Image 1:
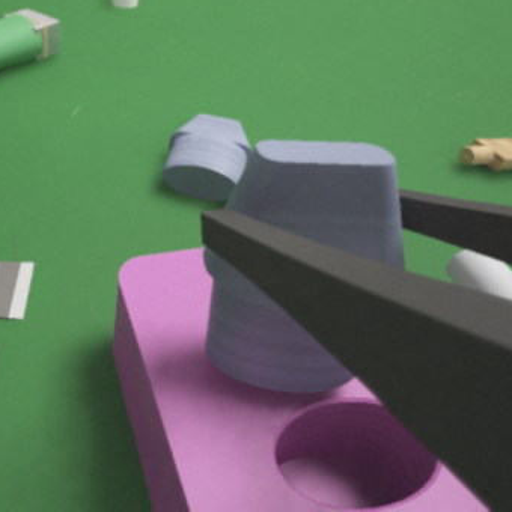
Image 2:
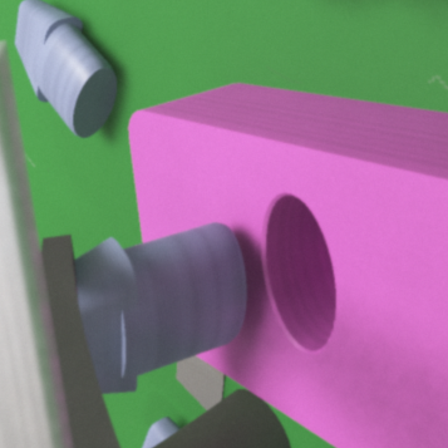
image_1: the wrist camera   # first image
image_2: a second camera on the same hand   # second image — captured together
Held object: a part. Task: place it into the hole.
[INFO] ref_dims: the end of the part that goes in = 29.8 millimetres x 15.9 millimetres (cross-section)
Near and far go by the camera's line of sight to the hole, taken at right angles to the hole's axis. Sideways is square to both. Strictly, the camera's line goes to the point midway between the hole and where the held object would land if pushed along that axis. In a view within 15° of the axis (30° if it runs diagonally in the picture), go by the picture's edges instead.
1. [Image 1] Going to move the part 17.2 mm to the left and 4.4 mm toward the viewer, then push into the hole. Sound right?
Not yet. That move goes the wrong way. Swing the part's rear end 8° to the right and 5° toward the viewer, pivoting on its tip. Turn it 17° anticlockwise, as seen from its rear end. Move the part 17.2 mm to the right and 4.4 mm toward the viewer. Then push it straight in.

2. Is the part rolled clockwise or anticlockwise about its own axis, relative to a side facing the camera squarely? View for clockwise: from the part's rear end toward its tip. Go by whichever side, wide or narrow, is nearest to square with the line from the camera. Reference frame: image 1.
anticlockwise

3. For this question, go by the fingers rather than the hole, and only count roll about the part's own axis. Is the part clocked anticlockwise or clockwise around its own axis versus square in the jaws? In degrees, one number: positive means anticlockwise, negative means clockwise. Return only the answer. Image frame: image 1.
-17
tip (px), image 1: (280, 358)
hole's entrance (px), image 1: (357, 449)
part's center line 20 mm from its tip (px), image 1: (297, 277)
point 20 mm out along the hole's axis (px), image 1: (401, 386)
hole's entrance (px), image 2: (297, 275)
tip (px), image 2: (224, 283)
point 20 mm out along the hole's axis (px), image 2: (211, 314)
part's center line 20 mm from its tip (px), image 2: (134, 312)
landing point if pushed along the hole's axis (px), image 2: (237, 277)
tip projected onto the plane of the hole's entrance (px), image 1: (276, 368)

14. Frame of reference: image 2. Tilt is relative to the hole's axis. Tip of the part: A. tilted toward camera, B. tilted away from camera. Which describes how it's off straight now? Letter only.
A

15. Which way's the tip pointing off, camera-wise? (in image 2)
Toward the camera.
